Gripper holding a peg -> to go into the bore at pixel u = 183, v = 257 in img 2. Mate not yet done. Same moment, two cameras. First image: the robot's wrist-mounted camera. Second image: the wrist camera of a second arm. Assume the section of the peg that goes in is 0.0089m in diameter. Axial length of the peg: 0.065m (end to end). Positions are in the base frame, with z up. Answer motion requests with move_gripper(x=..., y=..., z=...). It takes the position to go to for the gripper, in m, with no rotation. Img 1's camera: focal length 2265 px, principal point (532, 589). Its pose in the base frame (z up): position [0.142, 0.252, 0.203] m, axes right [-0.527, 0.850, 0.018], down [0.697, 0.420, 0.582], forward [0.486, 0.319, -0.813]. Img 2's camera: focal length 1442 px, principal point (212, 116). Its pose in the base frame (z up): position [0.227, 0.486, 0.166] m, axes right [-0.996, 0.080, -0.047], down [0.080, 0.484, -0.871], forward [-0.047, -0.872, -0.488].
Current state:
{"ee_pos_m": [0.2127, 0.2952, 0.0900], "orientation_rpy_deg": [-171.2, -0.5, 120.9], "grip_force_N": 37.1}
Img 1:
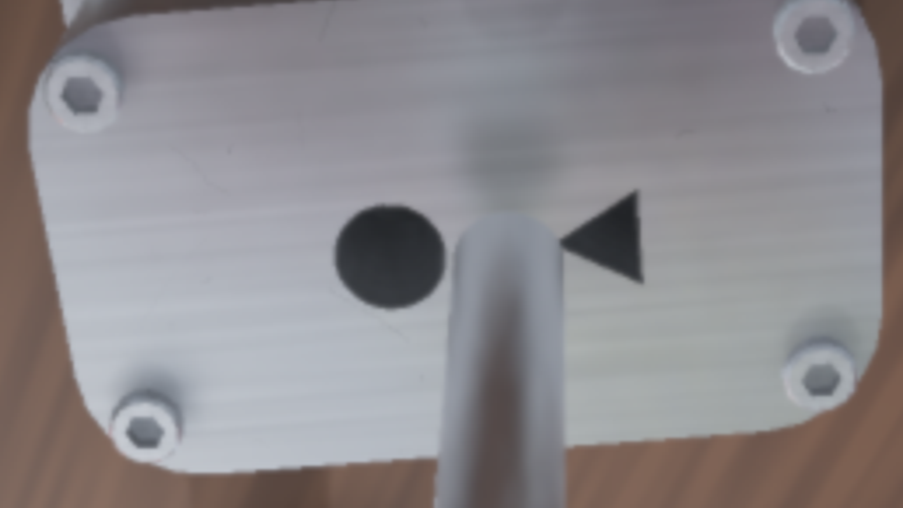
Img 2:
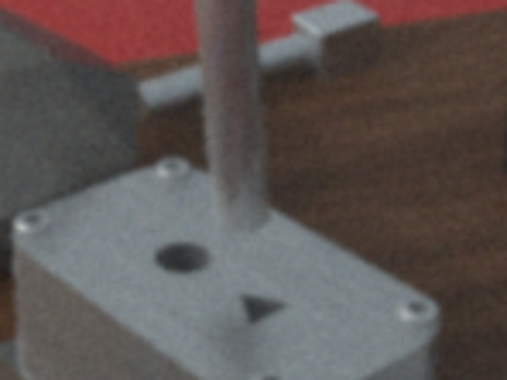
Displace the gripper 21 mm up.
move_gripper(x=0.2127, y=0.2952, z=0.1110)
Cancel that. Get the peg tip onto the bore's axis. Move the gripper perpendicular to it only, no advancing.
move_gripper(x=0.2214, y=0.2888, z=0.0903)
